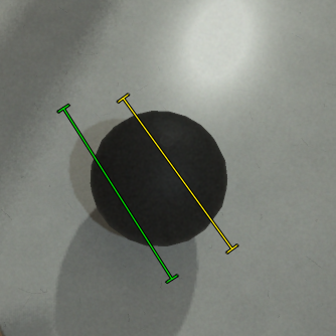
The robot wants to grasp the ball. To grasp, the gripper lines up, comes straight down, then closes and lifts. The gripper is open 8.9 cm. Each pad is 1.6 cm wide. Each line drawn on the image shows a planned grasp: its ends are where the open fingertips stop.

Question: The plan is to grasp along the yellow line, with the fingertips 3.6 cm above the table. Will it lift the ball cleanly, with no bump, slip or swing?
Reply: Yes.
